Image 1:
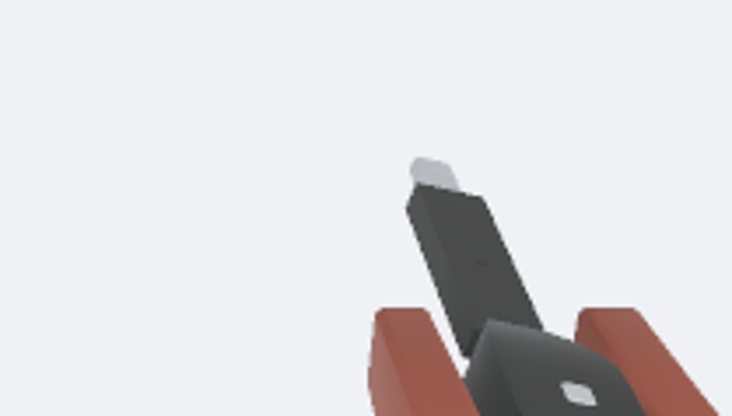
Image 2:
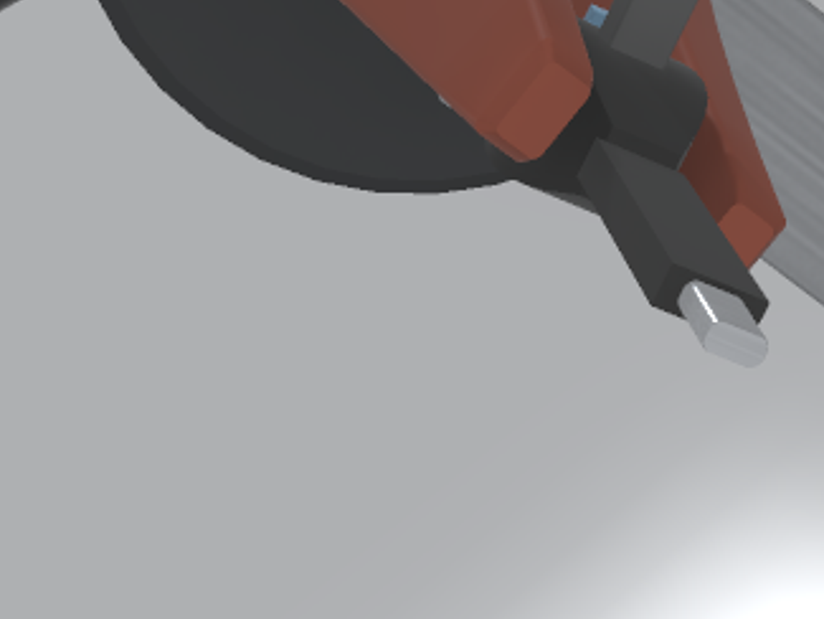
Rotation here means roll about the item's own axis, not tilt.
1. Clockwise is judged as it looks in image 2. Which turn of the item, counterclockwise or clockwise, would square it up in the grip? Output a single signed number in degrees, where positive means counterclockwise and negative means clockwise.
-13

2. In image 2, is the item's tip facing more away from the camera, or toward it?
Toward

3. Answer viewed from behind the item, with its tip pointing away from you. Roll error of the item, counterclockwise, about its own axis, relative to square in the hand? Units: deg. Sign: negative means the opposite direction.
-13

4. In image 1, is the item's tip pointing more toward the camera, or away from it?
Away

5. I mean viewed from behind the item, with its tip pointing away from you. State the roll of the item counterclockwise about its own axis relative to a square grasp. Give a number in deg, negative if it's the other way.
-13
